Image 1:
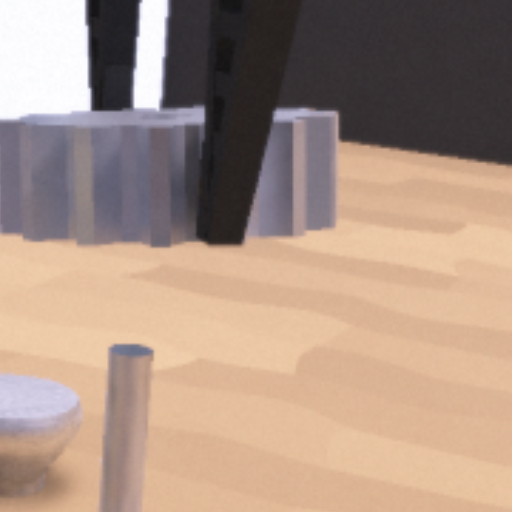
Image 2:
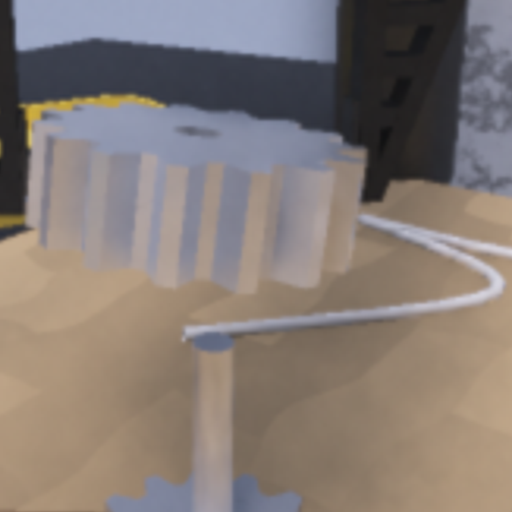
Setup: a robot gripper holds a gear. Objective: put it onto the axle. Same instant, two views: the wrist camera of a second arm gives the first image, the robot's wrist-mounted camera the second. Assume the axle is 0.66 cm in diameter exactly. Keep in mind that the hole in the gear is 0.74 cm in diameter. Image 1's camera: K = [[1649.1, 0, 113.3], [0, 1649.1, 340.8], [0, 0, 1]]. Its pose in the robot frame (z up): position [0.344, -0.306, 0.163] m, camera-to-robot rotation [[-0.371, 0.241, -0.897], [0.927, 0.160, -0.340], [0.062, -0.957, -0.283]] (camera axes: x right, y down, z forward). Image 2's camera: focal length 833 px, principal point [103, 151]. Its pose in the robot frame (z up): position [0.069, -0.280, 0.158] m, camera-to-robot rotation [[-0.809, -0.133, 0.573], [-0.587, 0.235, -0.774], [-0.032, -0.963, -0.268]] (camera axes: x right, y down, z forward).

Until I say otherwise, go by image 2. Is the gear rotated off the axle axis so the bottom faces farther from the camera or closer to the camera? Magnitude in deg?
closer, 4°

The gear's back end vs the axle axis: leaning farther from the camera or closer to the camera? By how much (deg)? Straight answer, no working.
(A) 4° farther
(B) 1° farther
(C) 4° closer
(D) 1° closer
A

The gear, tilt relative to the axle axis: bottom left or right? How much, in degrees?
left, 6°

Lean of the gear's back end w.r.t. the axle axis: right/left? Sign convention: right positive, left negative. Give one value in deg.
6

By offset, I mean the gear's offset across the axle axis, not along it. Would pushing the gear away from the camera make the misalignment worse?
No

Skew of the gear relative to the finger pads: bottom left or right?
left
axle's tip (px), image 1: [131, 350]
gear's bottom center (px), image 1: [167, 224]
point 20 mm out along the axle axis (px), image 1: [140, 216]
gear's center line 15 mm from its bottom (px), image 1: [165, 117]
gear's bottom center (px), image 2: [186, 231]
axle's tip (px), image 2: [213, 341]
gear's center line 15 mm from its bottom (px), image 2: [197, 132]
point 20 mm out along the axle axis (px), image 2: [213, 222]
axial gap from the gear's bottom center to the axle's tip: 20 mm
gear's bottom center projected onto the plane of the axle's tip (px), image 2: [187, 351]
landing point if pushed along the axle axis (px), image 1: [157, 358]

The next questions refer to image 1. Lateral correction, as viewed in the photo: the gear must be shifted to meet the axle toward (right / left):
Left
